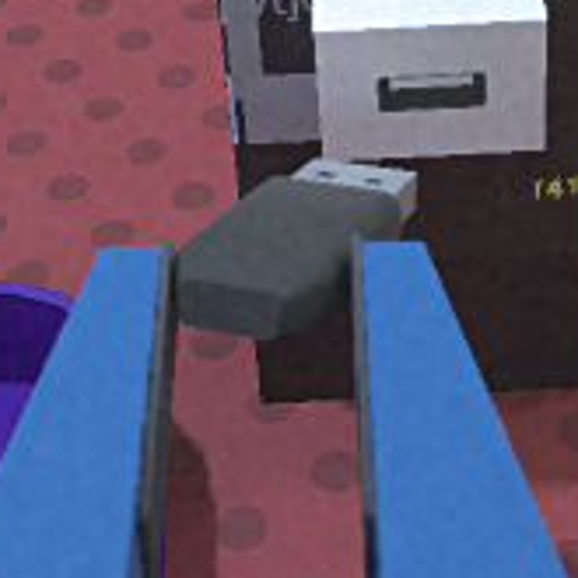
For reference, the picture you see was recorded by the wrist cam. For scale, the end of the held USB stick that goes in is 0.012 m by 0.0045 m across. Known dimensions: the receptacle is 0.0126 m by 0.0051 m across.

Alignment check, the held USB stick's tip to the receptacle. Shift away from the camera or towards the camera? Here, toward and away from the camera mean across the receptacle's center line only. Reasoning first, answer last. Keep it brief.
Leading end at (364, 184), receptacle at (431, 92)
Gap along the axis ≈ 12.1 mm
Pushed straight in, it lands at (360, 118)
Its miss has a component of 19.4 px away from the camera
Scale that way ≈ 6.87 px/mm
Offset = 19.4 / 6.87 = 2.8 mm
=> Towards
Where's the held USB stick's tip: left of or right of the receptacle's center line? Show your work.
Leading end at (364, 184), receptacle at (431, 92)
Gap along the axis ≈ 12.1 mm
Pushed straight in, it lands at (360, 118)
Its miss has a component of 73.9 px left
Scale that way ≈ 8.59 px/mm
Offset = 73.9 / 8.59 = 8.6 mm
=> Left
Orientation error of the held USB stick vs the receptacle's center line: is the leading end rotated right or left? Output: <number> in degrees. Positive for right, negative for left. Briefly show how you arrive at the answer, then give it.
Leading end at (364, 184)
30 mm back along its center line: (272, 268)
If it were straight, that would be at (376, 384)
The difference has a component of 90.7 px left
At about 10.52 px/mm, that's 90.7 / 10.52 = 8.6 mm
Its rear end leans asin(8.6 / 30) = 17° that way, so its leading end points right
=> 17
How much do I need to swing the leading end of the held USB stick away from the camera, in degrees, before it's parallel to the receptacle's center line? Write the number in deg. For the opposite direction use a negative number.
-25
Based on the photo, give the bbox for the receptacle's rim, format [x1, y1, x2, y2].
[376, 71, 486, 112]
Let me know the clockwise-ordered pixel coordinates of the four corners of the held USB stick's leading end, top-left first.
(313, 157), (417, 172), (415, 211), (311, 196)
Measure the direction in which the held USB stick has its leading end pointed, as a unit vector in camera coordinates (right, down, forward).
[0.31, -0.16, 0.94]
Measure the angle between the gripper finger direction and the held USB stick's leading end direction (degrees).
30
